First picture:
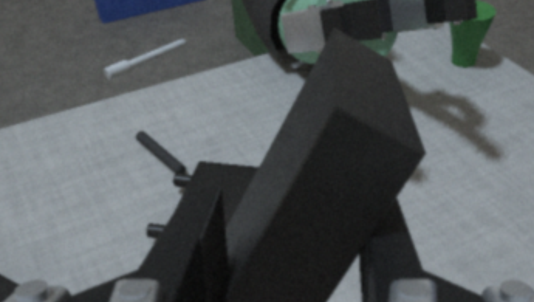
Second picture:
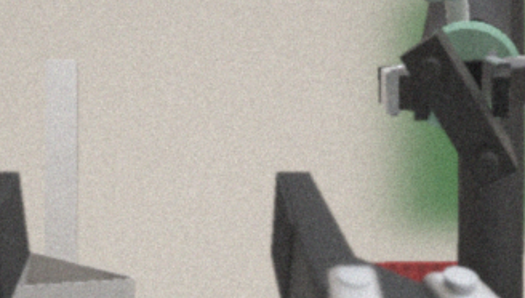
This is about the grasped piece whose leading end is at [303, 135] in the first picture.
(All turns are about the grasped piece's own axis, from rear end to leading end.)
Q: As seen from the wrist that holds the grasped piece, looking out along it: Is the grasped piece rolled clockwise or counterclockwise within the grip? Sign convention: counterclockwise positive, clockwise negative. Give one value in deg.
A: -29

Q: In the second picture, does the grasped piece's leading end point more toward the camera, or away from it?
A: toward
